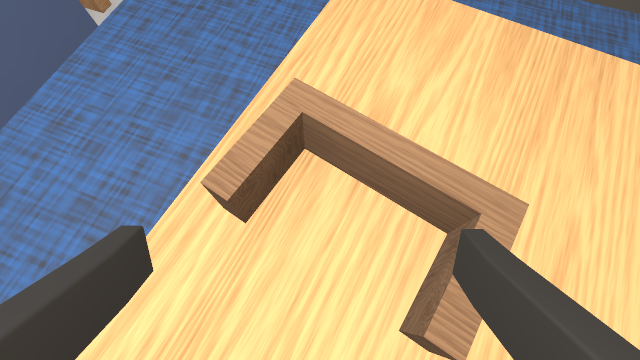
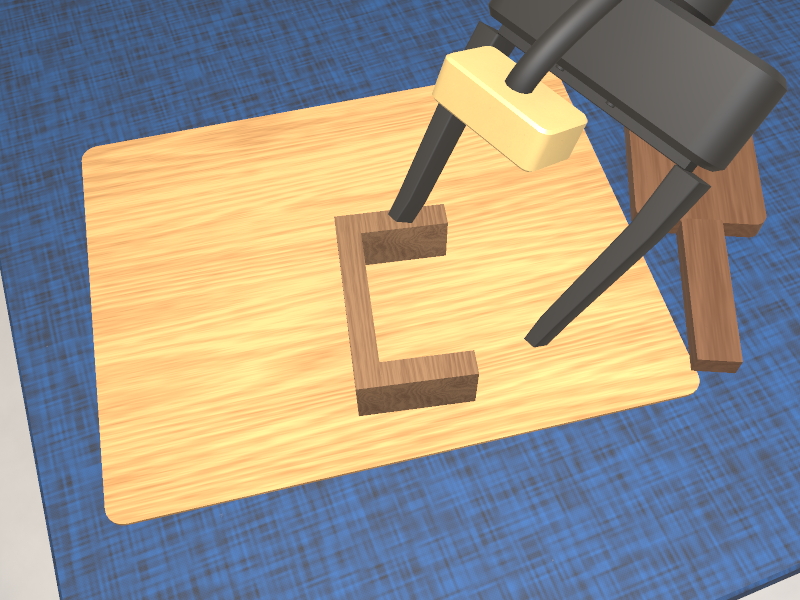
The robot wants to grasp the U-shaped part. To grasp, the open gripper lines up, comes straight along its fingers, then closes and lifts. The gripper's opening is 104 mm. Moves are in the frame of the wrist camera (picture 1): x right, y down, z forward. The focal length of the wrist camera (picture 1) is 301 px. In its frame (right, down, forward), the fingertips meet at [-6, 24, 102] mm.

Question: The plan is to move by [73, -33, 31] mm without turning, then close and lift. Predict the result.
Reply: It slips out of the fingers as they lift.
